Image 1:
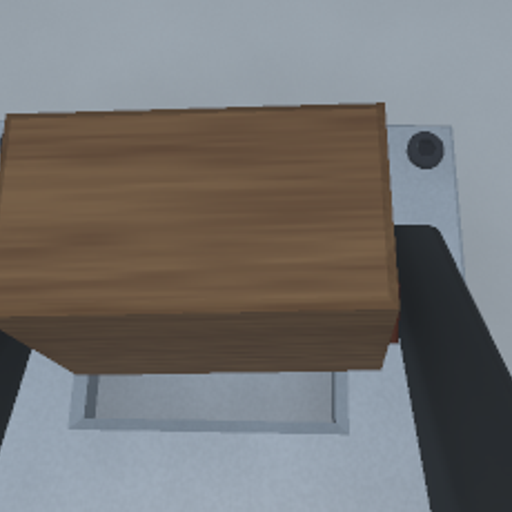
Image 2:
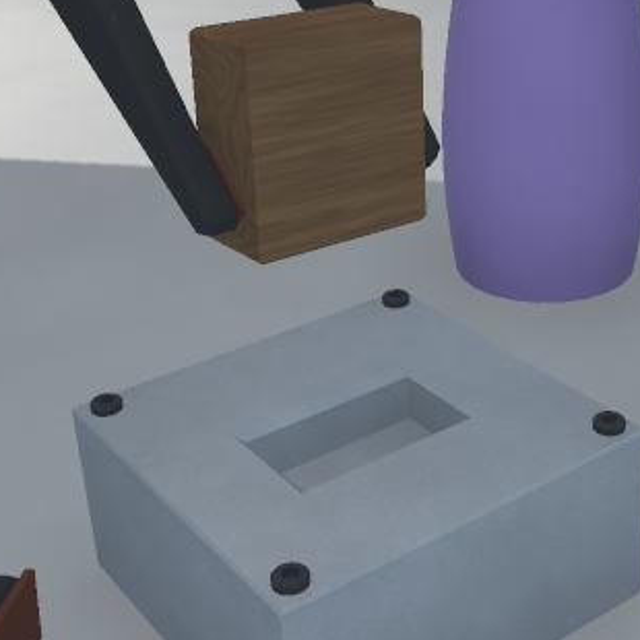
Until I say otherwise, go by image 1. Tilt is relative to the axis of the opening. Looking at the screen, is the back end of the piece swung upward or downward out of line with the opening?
downward
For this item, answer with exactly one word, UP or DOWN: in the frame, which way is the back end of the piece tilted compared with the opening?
DOWN
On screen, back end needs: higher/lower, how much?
Higher, 3°
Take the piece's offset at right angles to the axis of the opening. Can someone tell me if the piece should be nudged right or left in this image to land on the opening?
It should be nudged left.
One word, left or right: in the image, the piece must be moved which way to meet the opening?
left
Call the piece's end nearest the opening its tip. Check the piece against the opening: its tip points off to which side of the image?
Right
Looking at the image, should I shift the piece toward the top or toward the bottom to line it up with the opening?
Shift it toward the top of the image.
